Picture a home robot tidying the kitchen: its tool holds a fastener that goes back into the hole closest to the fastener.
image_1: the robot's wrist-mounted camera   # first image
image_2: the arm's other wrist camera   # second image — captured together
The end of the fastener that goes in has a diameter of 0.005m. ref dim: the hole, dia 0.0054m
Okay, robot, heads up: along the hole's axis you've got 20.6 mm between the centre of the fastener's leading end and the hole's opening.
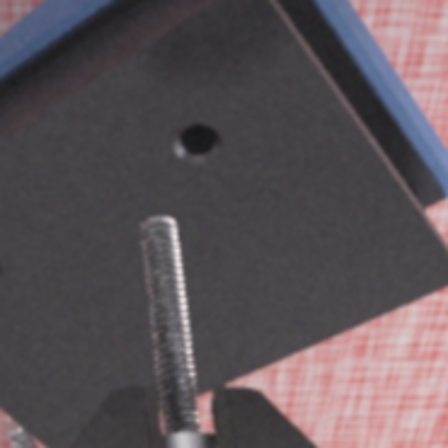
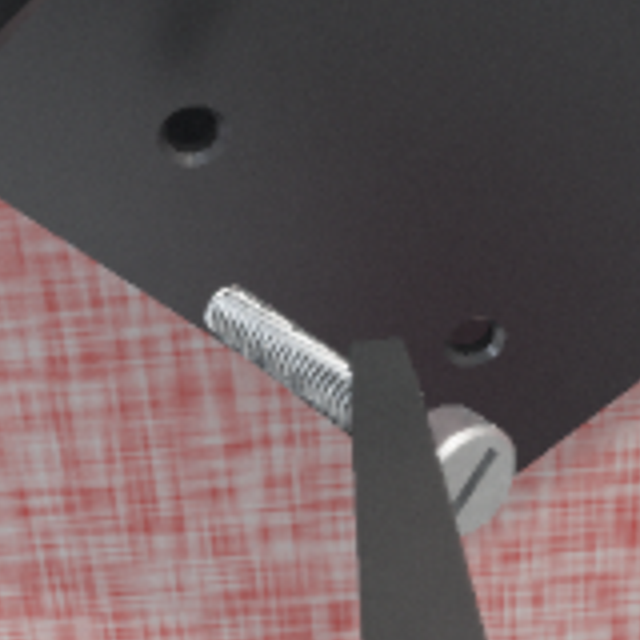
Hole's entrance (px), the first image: [197, 143]
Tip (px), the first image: [157, 224]
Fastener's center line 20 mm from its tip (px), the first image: [174, 362]
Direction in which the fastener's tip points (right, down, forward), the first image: [-0.08, -0.91, 0.40]
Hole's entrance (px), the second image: [193, 136]
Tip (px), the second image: [227, 310]
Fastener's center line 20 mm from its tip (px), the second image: [355, 402]
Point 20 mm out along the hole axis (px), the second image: [226, 262]
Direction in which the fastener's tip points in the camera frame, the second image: [-0.53, -0.36, 0.77]
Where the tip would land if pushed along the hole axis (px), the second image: [194, 178]
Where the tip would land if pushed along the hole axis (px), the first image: [164, 138]
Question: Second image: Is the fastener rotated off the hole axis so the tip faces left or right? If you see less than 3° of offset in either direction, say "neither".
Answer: Left
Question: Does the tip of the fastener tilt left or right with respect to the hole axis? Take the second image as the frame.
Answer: Left
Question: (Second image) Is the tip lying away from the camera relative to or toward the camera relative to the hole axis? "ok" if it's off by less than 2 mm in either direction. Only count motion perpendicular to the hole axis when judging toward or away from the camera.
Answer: Away
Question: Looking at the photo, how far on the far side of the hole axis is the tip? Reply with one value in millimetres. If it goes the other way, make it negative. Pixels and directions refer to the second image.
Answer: 5
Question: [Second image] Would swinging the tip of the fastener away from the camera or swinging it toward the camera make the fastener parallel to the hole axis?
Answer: Toward
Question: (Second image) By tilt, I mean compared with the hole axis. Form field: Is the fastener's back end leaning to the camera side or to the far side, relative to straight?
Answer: The back end leans 8° to the camera side.
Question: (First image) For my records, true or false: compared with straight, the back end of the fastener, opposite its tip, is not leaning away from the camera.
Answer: False
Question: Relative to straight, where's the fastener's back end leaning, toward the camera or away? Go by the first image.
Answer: It's leaning away from the camera.
